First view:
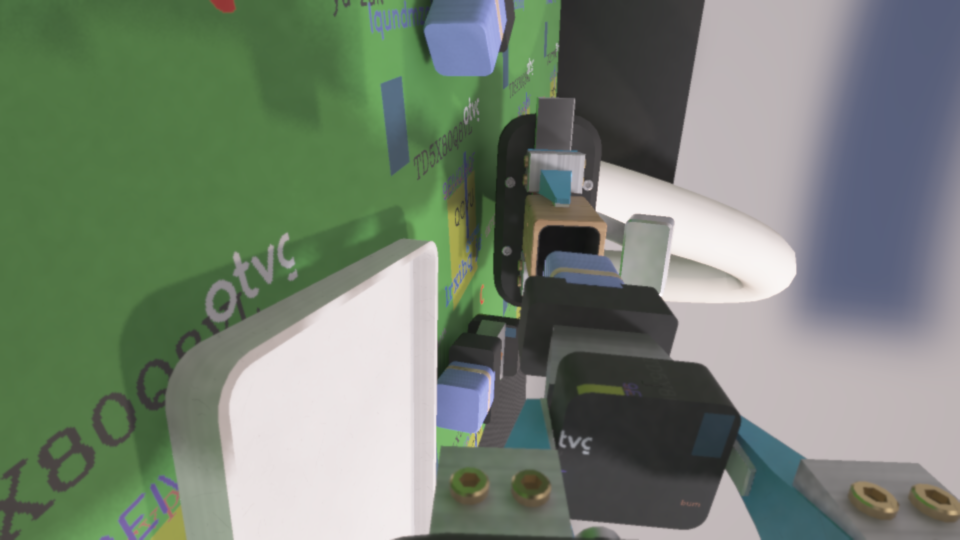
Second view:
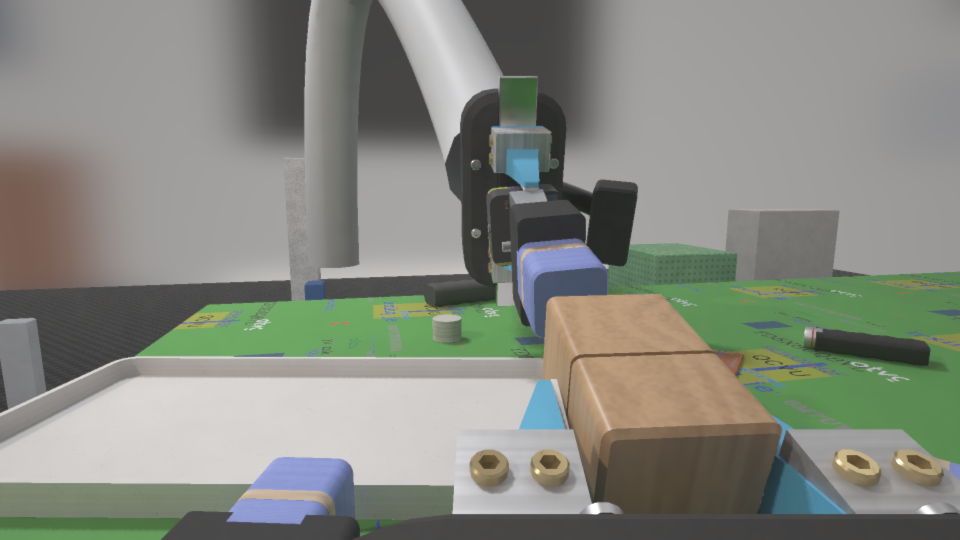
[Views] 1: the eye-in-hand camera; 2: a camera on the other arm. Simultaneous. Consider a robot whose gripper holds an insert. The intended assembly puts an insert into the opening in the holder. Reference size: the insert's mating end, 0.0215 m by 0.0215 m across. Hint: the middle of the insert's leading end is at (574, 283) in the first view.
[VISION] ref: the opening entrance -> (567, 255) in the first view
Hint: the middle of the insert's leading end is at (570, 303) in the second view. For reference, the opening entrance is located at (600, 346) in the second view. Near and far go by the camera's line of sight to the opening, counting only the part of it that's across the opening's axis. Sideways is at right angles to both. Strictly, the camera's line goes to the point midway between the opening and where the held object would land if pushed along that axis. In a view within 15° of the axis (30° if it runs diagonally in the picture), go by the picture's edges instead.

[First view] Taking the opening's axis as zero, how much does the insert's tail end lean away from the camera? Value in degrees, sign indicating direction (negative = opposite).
1

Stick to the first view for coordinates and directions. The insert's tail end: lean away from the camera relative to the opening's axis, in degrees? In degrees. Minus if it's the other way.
1

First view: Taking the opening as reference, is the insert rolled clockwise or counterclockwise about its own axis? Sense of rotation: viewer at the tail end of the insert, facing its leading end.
clockwise

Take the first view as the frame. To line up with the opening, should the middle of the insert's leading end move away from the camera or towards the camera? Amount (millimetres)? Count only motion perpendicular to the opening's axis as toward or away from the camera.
0.8 mm towards

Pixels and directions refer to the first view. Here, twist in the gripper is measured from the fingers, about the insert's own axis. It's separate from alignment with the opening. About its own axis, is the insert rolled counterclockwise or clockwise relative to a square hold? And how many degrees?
4 degrees clockwise

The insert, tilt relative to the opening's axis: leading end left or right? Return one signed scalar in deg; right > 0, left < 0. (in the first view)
1
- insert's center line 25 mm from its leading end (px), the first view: (587, 319)
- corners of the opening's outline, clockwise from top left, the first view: (540, 226), (600, 228), (593, 283), (536, 281)
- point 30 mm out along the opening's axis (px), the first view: (581, 285)
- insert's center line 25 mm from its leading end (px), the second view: (550, 269)
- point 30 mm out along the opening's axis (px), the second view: (571, 290)
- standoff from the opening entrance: 24.2 mm
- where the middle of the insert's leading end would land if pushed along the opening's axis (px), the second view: (594, 350)
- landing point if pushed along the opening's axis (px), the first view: (564, 258)

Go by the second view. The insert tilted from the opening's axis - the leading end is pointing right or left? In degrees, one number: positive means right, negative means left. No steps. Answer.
2

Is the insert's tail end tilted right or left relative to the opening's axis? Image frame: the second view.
left
